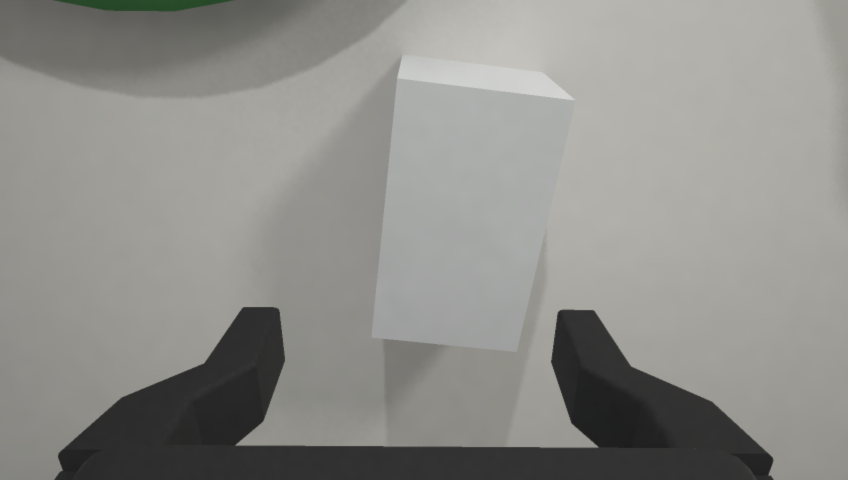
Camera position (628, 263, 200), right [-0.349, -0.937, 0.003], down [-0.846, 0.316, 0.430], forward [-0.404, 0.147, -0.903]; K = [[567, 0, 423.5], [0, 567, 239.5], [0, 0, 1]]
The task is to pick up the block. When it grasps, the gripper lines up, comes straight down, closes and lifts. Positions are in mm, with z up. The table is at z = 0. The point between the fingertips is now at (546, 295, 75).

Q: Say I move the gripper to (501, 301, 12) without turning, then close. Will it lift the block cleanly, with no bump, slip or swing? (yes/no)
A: no
